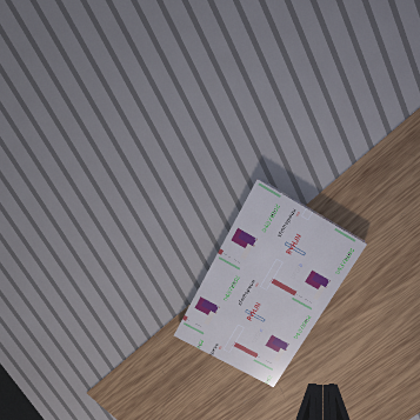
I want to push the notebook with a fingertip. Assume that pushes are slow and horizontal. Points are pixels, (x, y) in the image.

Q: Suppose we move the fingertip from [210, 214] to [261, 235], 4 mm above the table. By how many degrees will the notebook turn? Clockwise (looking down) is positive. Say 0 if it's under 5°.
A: 15
